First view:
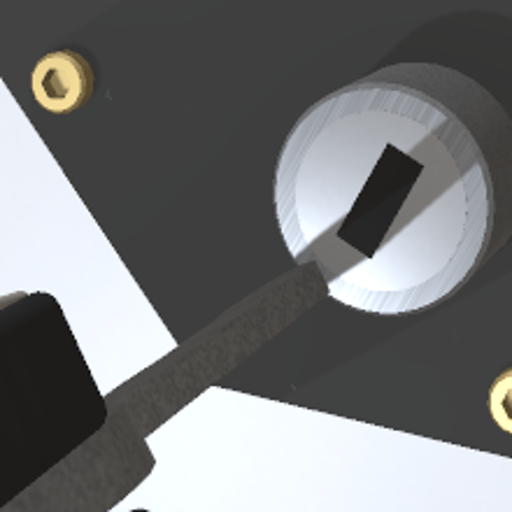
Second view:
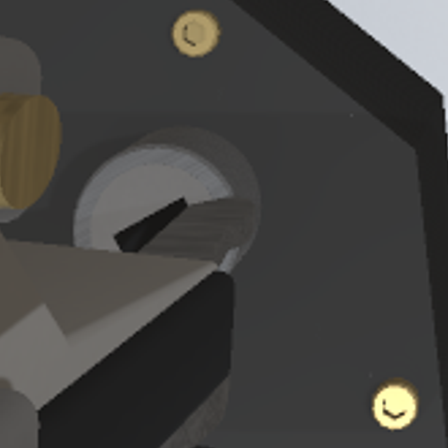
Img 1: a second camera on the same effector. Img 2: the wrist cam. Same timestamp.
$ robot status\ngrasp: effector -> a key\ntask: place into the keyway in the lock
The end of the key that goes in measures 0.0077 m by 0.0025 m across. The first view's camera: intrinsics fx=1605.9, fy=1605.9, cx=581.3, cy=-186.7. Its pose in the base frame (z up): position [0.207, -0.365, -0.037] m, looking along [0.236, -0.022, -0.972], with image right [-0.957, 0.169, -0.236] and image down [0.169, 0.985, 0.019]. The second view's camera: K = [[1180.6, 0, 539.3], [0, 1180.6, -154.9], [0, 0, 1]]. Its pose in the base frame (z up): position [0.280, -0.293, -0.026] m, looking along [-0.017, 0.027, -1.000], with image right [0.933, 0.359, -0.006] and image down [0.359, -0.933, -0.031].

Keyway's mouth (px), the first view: (379, 200)
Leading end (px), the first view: (297, 285)
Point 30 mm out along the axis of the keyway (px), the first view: (191, 333)
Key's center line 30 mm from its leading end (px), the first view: (84, 444)
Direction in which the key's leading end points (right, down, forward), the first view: [0.24, -0.02, 0.97]
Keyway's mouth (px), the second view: (155, 229)
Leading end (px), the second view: (235, 209)
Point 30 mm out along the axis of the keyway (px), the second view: (30, 341)
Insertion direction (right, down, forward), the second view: [0.01, 0.03, 1.00]
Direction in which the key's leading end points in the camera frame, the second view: [0.01, 0.03, 1.00]
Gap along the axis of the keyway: 1.1 mm
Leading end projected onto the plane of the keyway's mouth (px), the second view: (238, 206)
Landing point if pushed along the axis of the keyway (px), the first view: (303, 281)
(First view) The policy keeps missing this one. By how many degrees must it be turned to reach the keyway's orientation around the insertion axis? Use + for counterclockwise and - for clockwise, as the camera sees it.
30.1°
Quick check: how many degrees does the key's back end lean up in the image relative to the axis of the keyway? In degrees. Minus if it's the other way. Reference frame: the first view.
0.0
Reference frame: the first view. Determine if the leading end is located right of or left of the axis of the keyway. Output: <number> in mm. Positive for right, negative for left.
-6.2
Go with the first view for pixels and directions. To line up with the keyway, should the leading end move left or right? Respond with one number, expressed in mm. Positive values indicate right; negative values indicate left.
6.2
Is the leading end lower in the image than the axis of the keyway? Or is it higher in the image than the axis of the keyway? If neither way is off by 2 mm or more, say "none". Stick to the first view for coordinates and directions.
Lower
